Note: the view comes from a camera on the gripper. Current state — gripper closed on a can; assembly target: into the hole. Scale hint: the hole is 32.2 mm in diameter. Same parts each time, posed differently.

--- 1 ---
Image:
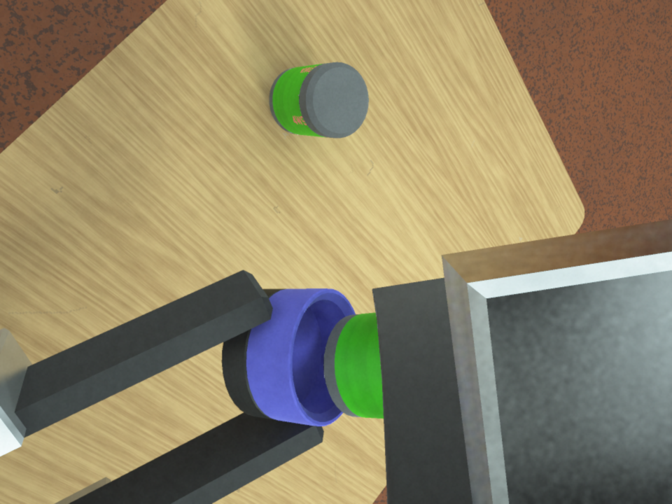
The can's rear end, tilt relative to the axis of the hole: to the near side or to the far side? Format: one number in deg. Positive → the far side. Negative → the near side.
-9
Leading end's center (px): (351, 364)
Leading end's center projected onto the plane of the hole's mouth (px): (341, 364)

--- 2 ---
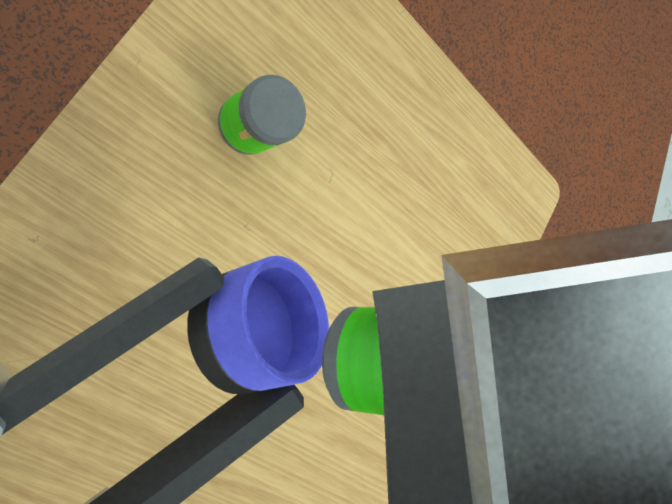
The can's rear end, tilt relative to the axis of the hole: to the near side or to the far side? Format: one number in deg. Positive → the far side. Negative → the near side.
2
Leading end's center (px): (345, 357)
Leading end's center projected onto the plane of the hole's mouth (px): (309, 364)

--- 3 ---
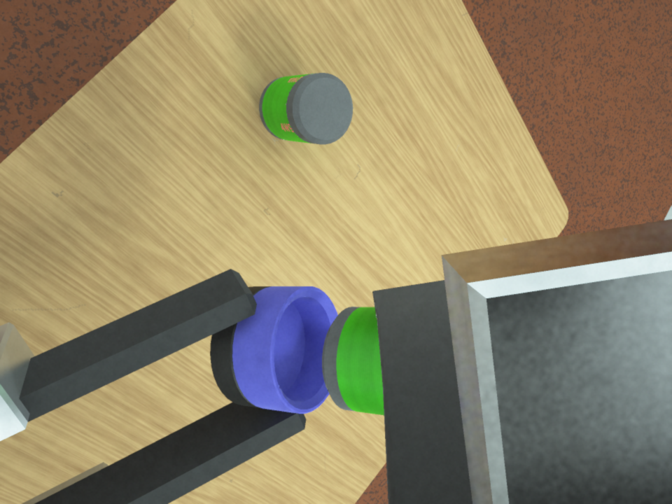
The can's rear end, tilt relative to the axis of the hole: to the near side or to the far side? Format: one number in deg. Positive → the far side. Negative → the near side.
0
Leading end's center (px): (345, 357)
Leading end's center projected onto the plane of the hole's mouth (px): (303, 353)

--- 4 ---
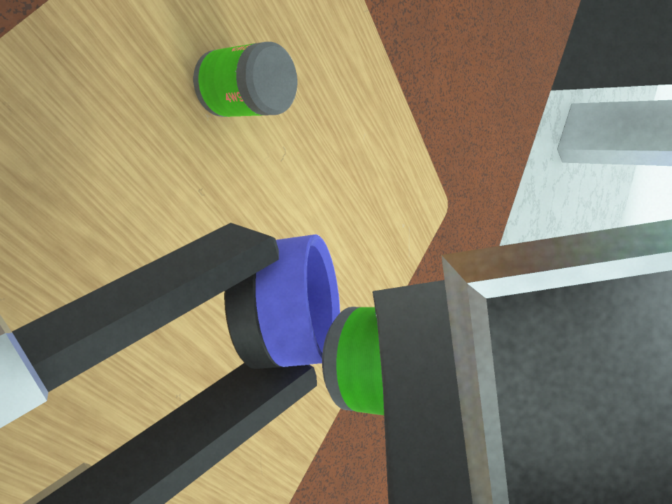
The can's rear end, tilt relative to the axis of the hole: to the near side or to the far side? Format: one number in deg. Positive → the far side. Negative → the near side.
-18
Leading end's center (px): (345, 357)
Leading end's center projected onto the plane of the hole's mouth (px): (327, 358)

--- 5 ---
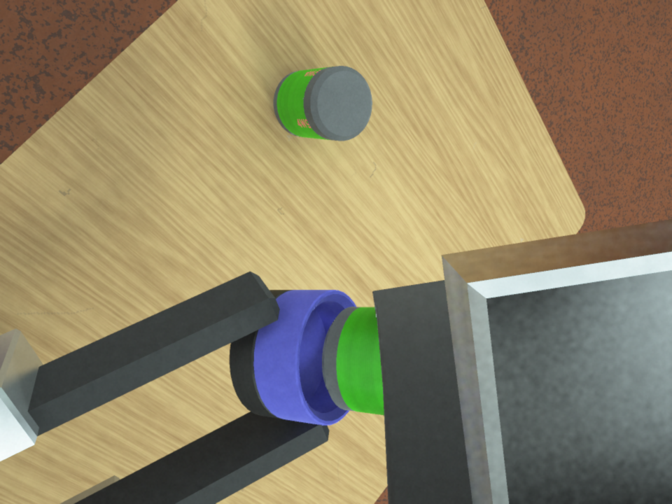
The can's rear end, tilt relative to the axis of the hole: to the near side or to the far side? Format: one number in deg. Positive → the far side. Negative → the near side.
0
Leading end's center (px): (345, 357)
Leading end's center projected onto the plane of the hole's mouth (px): (335, 356)

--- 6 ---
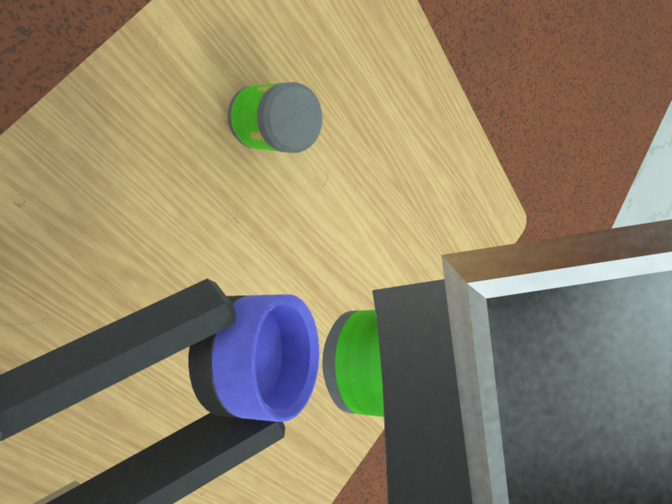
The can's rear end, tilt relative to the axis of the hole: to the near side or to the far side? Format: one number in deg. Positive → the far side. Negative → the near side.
-9
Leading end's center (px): (348, 360)
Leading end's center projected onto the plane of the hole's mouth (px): (287, 358)

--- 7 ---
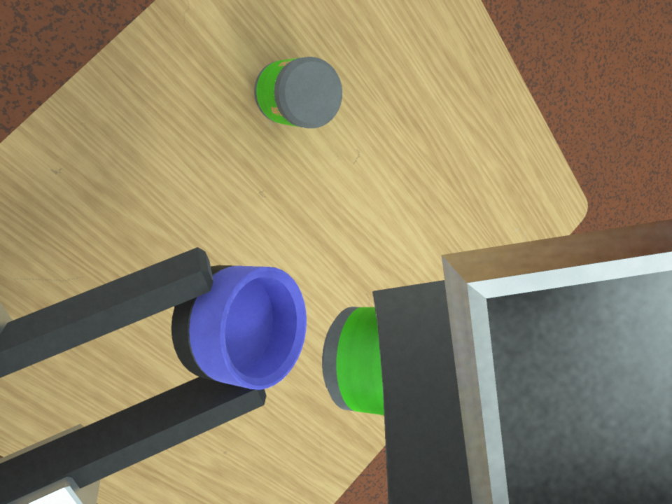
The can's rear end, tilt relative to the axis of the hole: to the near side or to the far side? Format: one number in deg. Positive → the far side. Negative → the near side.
5
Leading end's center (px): (345, 357)
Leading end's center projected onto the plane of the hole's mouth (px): (271, 345)

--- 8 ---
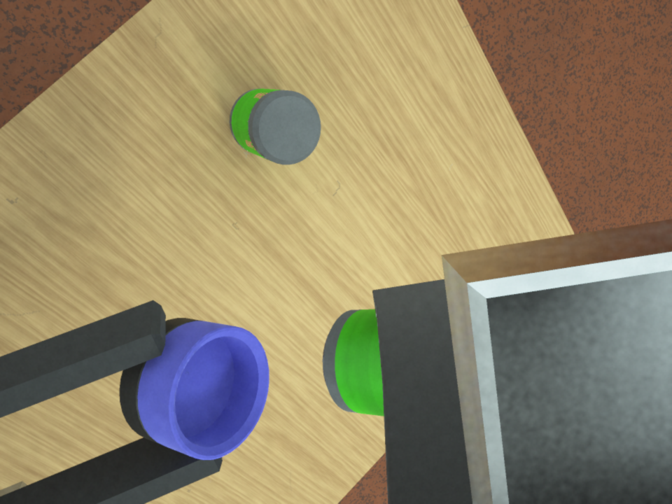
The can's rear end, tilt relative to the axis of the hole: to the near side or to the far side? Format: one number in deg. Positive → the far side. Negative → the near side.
-3
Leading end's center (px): (349, 359)
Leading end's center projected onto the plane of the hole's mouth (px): (271, 345)
